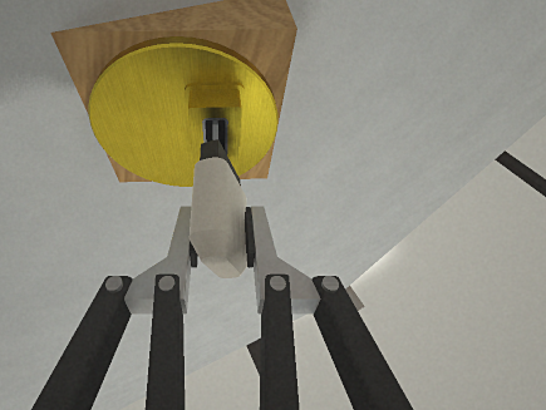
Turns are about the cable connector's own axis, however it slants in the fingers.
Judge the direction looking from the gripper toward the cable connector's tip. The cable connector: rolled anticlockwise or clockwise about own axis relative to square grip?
Anticlockwise

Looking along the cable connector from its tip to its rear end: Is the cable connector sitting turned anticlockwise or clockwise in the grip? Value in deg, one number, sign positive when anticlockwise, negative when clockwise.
-20.6

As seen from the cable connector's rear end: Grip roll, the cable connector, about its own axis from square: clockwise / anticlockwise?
Anticlockwise

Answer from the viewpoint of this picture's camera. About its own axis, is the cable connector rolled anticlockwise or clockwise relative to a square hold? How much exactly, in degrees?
Anticlockwise, 20.6 deg
